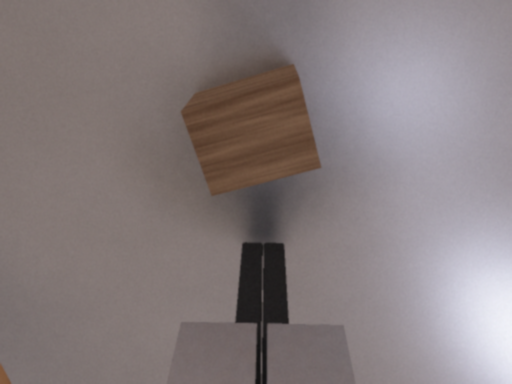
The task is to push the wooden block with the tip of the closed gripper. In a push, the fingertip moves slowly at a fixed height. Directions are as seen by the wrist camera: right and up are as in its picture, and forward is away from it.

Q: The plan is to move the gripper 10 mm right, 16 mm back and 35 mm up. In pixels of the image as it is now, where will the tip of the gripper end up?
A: (300, 139)

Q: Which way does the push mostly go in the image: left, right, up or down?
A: up

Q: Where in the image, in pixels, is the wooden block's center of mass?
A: (254, 127)

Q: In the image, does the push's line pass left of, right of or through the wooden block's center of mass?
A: Right of it

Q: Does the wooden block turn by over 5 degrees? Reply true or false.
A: true
